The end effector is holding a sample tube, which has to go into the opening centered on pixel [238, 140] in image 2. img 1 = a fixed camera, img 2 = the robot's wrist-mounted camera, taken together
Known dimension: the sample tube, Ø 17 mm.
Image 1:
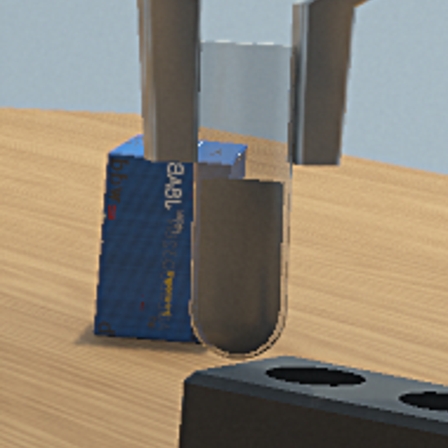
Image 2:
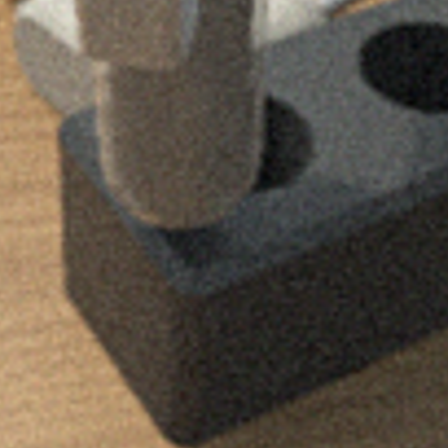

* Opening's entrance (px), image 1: (315, 376)
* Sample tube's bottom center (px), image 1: (237, 358)
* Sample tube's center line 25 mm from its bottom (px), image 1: (241, 220)
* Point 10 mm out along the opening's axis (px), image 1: (320, 321)
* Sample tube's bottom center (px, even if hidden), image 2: (181, 201)
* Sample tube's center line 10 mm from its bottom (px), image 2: (180, 138)
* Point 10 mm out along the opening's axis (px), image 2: (243, 75)
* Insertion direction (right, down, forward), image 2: [-0.02, 0.70, 0.72]
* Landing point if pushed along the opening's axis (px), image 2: (180, 214)
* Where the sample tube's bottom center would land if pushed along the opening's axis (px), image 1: (236, 369)
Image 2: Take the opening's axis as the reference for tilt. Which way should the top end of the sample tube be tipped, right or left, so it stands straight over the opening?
It should be tipped right.
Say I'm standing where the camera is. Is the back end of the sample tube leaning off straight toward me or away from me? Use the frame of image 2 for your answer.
Toward
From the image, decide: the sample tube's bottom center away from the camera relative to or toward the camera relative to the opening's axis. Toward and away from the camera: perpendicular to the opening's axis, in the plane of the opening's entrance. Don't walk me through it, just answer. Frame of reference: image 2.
Toward
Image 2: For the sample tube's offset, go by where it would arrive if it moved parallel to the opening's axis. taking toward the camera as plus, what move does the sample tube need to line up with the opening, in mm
-13 mm
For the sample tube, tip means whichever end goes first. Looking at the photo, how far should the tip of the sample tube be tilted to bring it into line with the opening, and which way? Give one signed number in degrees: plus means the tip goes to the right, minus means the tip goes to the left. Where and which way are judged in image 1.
-3°
